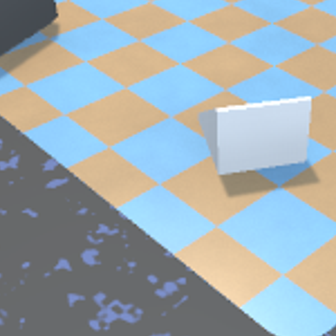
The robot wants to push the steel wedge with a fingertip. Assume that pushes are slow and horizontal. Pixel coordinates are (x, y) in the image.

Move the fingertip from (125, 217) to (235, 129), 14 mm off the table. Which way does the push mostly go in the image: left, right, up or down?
right

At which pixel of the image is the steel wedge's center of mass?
(253, 126)

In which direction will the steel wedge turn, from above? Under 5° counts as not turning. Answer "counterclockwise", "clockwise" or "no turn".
no turn
